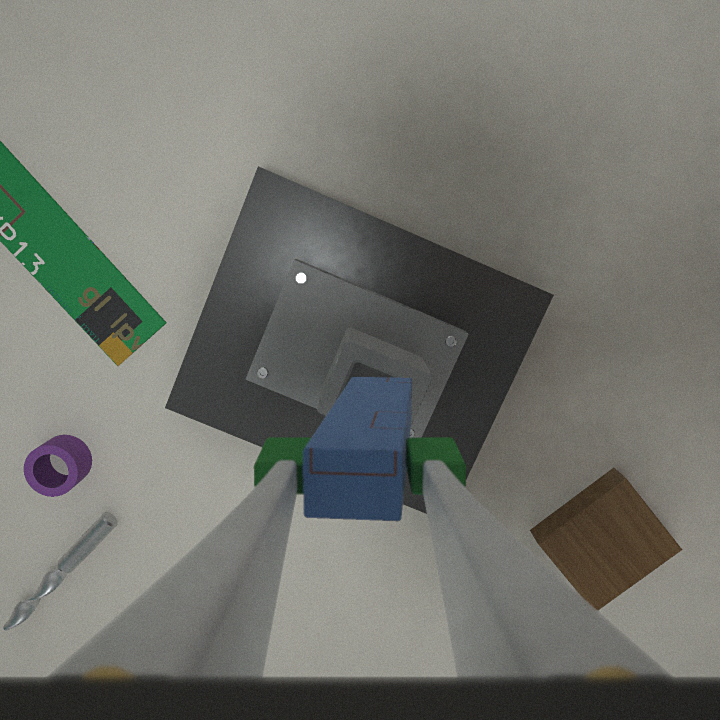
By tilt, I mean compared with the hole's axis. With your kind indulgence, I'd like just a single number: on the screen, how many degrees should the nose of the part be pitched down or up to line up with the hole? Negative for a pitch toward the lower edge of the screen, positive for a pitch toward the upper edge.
+2.0°

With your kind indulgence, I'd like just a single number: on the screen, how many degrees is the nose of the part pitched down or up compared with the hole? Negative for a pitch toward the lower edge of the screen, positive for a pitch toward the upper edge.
-2.0°

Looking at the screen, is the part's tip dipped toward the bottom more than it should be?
Yes

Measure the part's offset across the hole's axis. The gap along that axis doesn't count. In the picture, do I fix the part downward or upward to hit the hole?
Fix it downward in the picture.

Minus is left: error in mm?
1.7 mm

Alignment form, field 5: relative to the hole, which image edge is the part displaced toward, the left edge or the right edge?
Right edge

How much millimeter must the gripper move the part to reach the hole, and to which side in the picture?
1.7 mm to the left

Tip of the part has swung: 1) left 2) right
2

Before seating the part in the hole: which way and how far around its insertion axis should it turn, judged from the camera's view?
clockwise 23.0°

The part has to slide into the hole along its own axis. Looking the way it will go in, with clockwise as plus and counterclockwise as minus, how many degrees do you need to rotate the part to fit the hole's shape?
+23.0°
